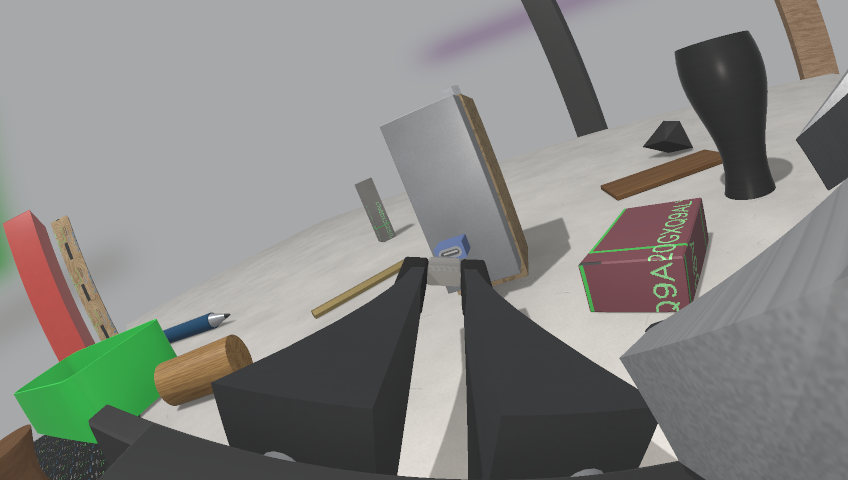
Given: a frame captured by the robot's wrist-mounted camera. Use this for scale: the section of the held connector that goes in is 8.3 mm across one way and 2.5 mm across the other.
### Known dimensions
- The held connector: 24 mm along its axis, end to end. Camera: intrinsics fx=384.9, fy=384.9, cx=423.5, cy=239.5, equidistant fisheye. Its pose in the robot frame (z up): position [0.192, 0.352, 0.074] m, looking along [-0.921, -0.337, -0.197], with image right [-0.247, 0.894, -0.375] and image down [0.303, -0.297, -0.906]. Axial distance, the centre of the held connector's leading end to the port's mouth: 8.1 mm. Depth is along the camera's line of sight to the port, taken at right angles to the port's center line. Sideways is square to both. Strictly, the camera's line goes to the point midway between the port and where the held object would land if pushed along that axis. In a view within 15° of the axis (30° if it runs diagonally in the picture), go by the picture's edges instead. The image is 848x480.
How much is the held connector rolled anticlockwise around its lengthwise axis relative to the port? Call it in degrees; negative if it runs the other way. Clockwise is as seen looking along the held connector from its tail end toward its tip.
-24

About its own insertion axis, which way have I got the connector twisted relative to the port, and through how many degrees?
Clockwise, through 24 degrees.

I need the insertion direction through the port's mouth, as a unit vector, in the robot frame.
[-1.00, 0.00, 0.00]

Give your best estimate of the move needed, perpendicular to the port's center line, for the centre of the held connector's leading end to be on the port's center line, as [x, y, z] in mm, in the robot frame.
[0.0, 0.6, -0.5]

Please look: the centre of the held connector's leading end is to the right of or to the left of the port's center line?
Left

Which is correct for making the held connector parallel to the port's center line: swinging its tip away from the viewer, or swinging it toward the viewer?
Toward

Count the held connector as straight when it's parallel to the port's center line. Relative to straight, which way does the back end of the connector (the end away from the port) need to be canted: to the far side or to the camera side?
Far side

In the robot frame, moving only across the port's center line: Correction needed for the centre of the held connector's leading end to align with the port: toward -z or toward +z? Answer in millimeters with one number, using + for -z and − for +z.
0.5

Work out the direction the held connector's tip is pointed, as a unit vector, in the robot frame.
[-0.98, -0.20, -0.01]

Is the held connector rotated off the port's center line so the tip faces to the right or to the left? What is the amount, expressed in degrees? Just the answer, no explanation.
Left, 7°

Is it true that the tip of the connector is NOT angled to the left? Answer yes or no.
no
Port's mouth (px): (450, 253)
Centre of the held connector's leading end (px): (444, 259)
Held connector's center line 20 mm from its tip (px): (444, 274)
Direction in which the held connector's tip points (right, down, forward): [0.06, -0.23, 0.97]
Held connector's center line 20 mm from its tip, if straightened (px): (434, 278)
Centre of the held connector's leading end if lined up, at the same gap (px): (446, 259)
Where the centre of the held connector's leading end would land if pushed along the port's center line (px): (448, 252)
